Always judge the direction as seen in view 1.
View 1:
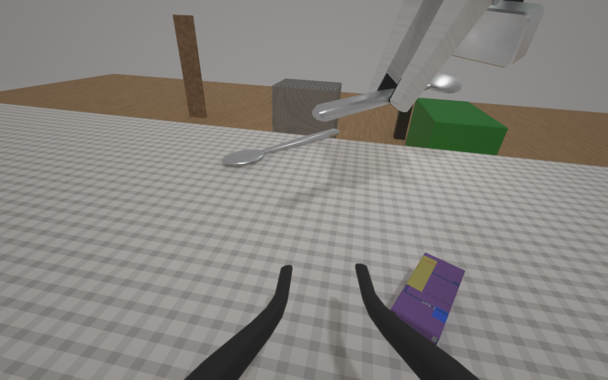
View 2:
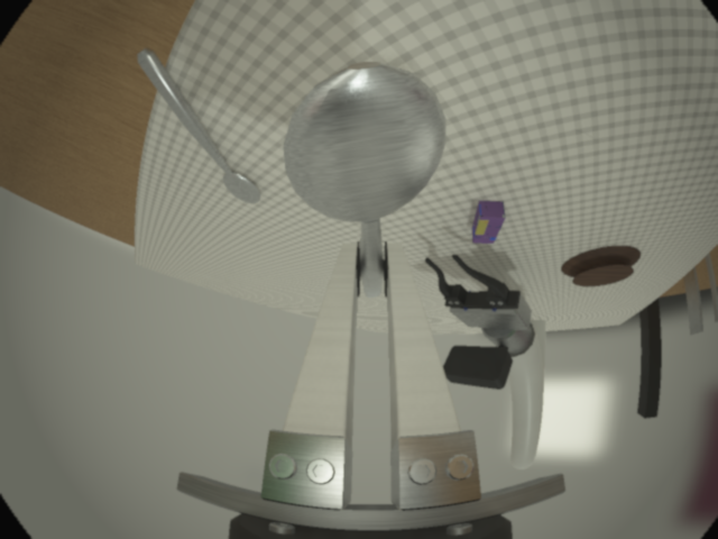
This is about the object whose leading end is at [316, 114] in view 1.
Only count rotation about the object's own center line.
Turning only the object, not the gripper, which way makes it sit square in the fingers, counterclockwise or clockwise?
Counterclockwise

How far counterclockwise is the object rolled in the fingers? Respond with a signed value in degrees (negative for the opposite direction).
-13
